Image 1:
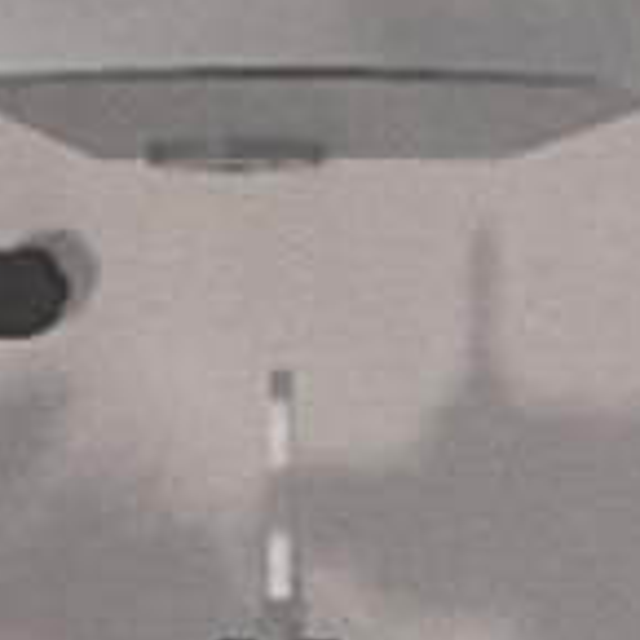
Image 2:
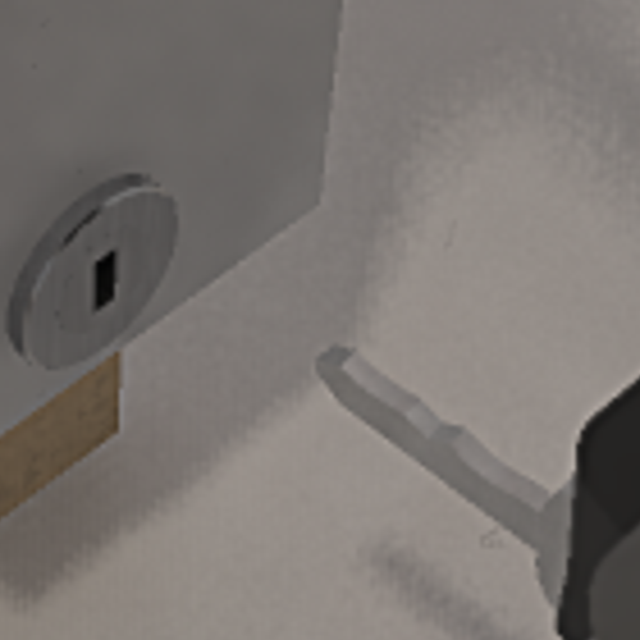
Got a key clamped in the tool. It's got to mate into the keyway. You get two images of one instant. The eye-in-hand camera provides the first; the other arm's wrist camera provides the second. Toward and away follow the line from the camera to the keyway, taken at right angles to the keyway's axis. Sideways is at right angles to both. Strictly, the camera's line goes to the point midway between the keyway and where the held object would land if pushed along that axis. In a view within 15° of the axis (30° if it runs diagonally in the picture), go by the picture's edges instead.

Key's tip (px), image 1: [281, 369]
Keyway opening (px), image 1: [236, 167]
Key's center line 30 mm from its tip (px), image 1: [281, 610]
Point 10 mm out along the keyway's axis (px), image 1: [236, 249]
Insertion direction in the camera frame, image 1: [0.00, -0.99, -0.12]
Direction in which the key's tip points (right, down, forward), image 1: [0.00, -0.99, -0.12]
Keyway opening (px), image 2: [104, 280]
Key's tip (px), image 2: [324, 358]
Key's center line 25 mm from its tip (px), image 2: [529, 510]
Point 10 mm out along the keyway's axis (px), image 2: [175, 335]
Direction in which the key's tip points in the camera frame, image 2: [-0.68, -0.53, 0.51]
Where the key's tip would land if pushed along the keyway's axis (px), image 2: [144, 223]
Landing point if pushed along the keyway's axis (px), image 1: [281, 164]

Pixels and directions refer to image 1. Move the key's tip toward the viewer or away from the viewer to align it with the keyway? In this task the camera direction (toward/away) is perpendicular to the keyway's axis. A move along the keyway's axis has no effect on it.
Away

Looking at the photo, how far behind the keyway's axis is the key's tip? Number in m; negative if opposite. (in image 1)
-0.004

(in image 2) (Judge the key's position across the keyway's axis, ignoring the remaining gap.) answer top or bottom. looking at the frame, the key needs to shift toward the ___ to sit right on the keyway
bottom

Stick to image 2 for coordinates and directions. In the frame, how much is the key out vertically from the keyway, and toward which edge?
7 mm, toward the top edge
